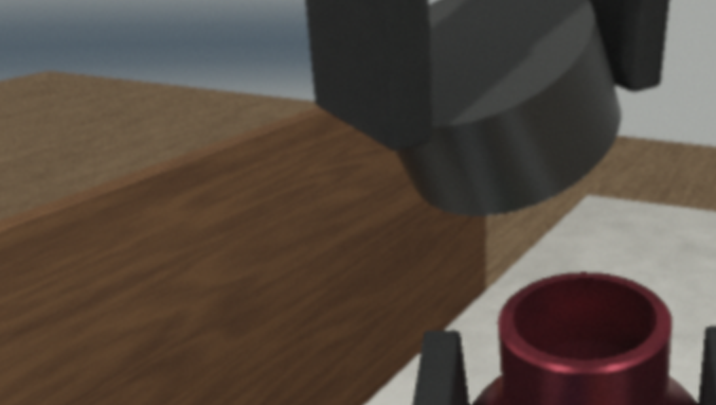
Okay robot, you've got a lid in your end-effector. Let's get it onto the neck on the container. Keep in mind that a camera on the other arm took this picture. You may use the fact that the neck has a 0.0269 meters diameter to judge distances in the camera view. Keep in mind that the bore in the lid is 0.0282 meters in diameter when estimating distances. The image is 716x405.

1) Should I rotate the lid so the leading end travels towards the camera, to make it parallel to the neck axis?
Yes
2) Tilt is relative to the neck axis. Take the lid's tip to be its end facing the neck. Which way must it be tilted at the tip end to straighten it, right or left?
left
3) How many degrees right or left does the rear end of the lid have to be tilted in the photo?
16° right.
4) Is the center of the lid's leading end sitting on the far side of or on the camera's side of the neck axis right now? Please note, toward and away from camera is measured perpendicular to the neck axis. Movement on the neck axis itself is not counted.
Far side
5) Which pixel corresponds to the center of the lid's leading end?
(514, 138)
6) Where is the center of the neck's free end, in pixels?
(585, 316)
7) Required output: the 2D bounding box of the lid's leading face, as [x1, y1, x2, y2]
[410, 69, 621, 217]
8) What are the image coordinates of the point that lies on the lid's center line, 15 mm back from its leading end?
(477, 47)
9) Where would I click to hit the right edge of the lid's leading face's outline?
(621, 112)
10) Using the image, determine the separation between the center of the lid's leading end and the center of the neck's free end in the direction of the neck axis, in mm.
27.0 mm
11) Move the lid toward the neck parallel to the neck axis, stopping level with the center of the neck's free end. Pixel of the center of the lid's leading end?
(521, 300)
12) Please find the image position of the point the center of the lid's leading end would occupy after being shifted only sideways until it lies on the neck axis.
(585, 152)
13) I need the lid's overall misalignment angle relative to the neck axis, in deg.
20°
